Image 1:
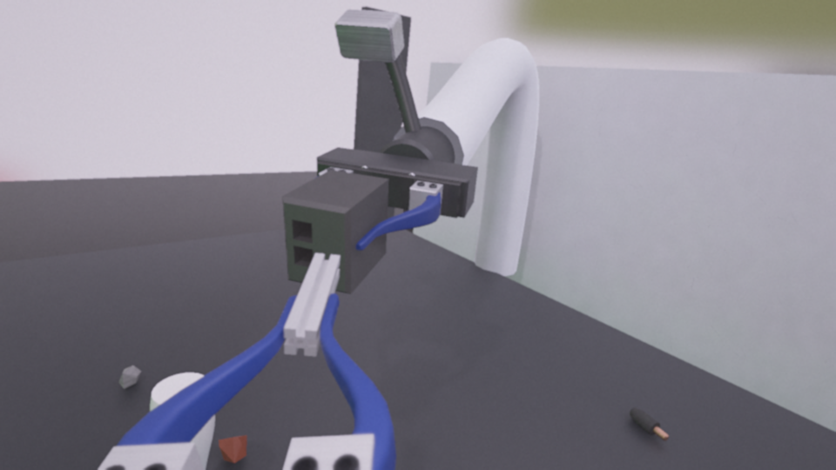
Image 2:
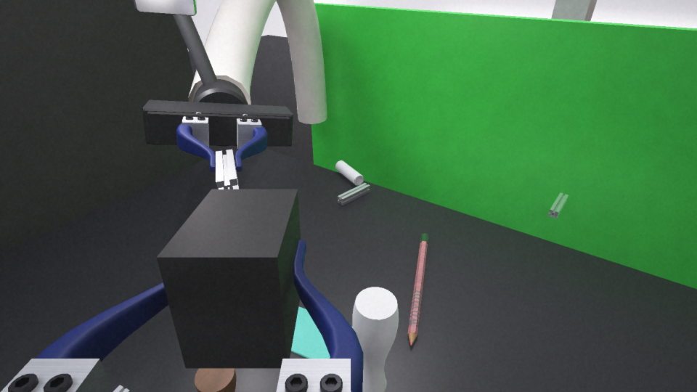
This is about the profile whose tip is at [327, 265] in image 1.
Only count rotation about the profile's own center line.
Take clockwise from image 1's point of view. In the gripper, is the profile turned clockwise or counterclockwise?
clockwise
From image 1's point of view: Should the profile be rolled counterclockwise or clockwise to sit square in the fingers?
counterclockwise
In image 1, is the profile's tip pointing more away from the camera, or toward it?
away
